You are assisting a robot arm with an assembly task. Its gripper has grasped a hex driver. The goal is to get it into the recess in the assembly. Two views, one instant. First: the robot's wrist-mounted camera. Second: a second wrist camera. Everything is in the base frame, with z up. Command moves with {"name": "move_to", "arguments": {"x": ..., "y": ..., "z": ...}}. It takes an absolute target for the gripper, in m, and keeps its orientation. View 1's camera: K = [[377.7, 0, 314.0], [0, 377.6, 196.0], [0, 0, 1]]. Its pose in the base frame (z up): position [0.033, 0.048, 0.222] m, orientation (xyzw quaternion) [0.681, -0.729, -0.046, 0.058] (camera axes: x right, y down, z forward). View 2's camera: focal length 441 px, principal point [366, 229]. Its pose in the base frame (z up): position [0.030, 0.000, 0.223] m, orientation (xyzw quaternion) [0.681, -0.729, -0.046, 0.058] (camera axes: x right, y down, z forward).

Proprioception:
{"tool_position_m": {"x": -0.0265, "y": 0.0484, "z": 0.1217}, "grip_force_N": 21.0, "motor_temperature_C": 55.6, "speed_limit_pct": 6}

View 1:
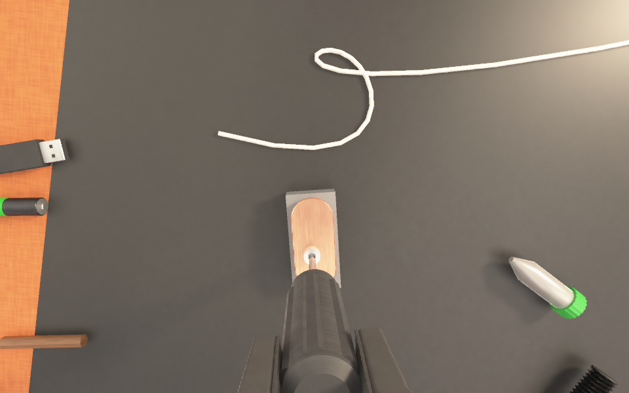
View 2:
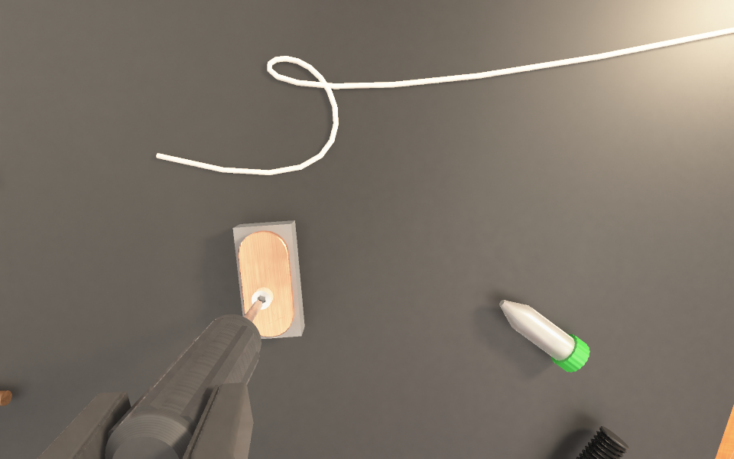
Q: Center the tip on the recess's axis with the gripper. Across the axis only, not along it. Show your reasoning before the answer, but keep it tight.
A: Now at {"x": -0.0265, "y": 0.0484, "z": 0.1217}
Move by {"x": -0.0001, "y": 0.0001, "z": 0.0000}
x: -0.0265 - 0.0001 = -0.0266
y: 0.0484 + 0.0001 = 0.0485
z: 0.1217 + 0.0000 = 0.1217
=> {"name": "move_to", "arguments": {"x": -0.0266, "y": 0.0485, "z": 0.1217}}
